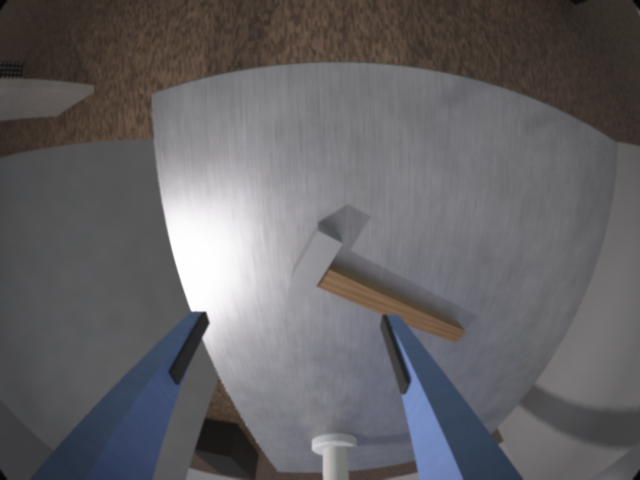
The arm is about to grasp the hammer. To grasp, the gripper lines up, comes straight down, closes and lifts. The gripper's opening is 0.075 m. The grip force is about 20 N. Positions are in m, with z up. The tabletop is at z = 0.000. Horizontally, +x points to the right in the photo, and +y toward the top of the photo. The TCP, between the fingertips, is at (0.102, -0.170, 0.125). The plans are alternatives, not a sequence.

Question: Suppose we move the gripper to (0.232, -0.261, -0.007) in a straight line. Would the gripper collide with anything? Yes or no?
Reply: Yes

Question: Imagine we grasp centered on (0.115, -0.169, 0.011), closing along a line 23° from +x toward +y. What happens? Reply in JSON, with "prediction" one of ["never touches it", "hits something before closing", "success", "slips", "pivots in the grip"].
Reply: {"prediction": "slips"}
